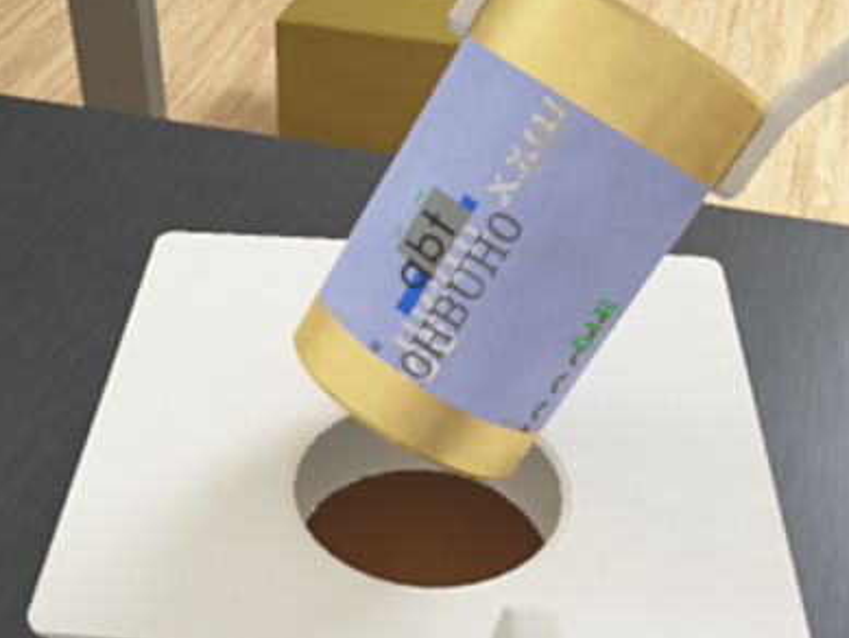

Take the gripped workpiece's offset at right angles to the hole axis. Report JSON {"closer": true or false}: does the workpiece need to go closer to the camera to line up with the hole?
{"closer": true}
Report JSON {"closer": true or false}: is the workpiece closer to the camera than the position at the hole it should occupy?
{"closer": false}
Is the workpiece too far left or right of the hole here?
left
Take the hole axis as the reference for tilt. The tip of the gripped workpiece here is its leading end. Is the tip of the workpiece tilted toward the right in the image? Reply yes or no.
no
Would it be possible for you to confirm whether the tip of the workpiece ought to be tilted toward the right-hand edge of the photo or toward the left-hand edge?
It ought to be tilted toward the right-hand edge.
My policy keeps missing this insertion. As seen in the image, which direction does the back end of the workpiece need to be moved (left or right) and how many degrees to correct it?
Left, 28 degrees
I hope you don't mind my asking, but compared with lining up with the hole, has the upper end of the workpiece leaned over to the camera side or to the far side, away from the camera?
Far side
